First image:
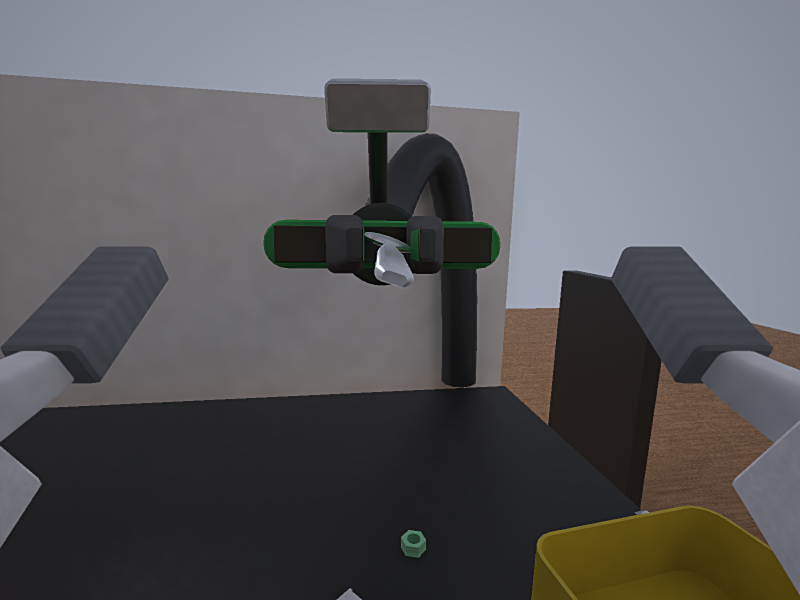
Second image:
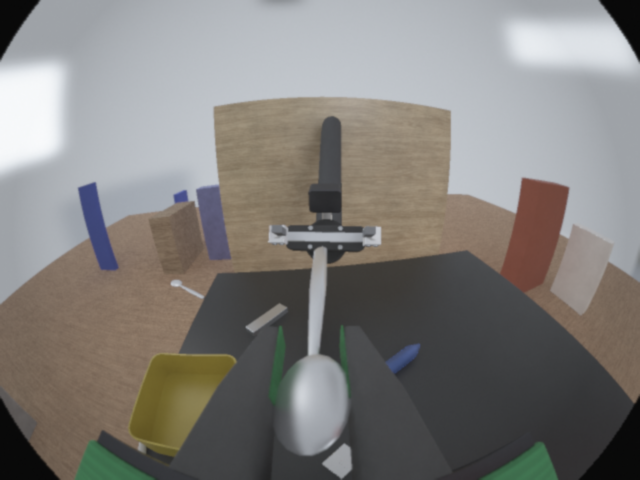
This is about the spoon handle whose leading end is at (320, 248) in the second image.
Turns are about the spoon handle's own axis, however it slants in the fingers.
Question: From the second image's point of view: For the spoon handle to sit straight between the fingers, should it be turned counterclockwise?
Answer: No
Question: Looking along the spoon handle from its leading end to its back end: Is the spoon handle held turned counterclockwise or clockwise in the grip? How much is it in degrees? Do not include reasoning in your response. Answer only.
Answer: 18 deg clockwise
